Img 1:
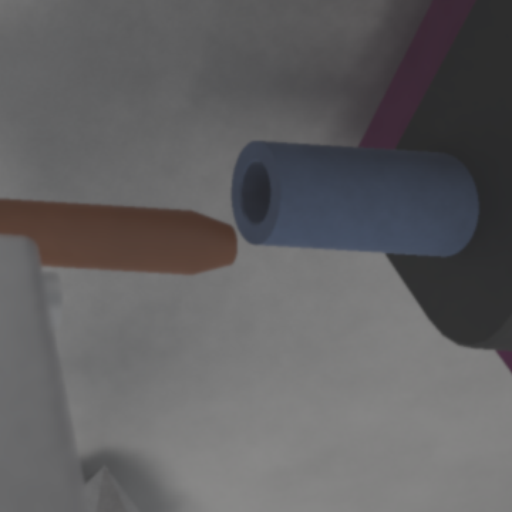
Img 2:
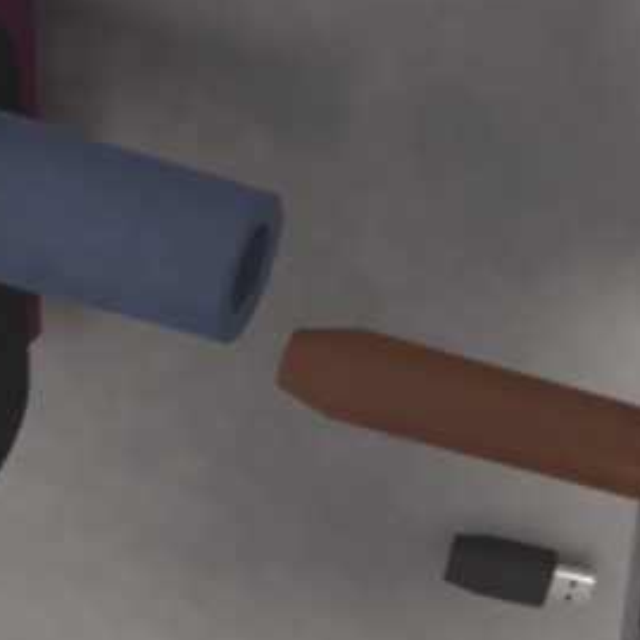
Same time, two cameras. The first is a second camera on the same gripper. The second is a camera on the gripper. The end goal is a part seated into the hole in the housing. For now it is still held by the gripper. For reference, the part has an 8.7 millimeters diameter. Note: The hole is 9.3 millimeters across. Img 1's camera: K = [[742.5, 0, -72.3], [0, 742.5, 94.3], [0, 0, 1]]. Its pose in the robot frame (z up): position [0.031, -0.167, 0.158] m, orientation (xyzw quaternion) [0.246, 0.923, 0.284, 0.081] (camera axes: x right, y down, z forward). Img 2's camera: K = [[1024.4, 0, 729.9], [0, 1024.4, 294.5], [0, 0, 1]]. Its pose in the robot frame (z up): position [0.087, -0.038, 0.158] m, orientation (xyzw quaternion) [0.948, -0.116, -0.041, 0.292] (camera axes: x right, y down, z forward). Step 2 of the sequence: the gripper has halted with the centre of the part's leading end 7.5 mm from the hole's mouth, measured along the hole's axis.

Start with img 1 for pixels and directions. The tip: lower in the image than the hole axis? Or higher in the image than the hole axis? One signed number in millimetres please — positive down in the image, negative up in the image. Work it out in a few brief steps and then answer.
Tip at [228, 244], hole at [254, 192]
Gap along the axis ≈ 7.5 mm
Pushed straight in, it lands at [282, 248]
Its miss has a component of 53.8 px down in the image
Scale that way ≈ 7.09 px/mm
Offset = 53.8 / 7.09 = 7.6 mm
Answer: 7.6

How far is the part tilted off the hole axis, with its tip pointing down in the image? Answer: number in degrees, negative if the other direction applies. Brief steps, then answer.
Tip at [228, 244]
20 mm back along its center line: [83, 235]
If it were straight, that would be at [83, 235]
The difference has a component of 0.0 px down in the image
At about 7.5 px/mm, that's 0.0 / 7.5 = 0.0 mm
Its tail end leans asin(0.0 / 20) = 0° that way
Answer: 0

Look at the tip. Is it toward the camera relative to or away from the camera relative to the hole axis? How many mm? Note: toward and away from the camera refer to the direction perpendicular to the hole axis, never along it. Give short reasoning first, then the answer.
Img 1: tip at [228, 244], hole at [254, 192]
Img 2: tip at [288, 357], hole at [252, 268]
Let g be the gap along the axis, d the offset away from img 1's camera, and s the offset downward in img 1
s ≈ 7.6 mm
In img 1 it looks 3.1 mm out along the axis: 0.9 g + 0.44 d - 0.02 s = 3.1
In img 2 it looks 6.8 mm across the axis (down is positive): -0.99 d - 0.16 s = 6.8
Solving: g = 7.6 mm, d = -8.1 mm
Answer: 8.1 mm toward
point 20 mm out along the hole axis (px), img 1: [121, 183]
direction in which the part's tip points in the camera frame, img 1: [1.00, 0.07, 0.03]
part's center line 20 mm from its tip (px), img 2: [506, 416]
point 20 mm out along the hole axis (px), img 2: [454, 326]
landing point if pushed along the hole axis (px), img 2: [202, 334]
